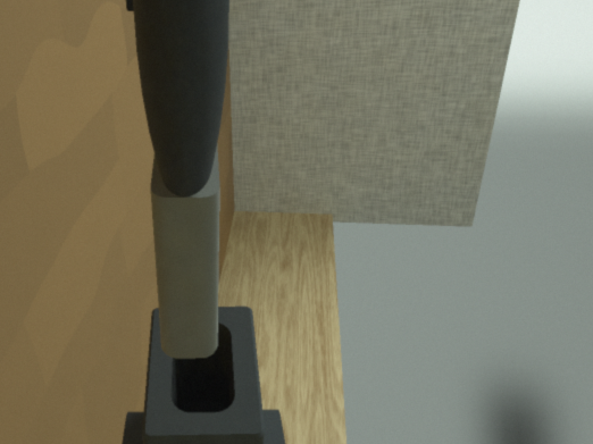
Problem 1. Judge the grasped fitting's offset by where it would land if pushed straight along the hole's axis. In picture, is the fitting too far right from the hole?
No
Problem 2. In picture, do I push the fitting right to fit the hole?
Yes
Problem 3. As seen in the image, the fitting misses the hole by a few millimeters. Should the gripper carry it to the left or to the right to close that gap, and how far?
To the right, 1.5 mm
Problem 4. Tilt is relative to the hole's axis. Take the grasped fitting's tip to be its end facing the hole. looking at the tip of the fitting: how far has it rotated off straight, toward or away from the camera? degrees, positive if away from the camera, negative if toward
-2.2°
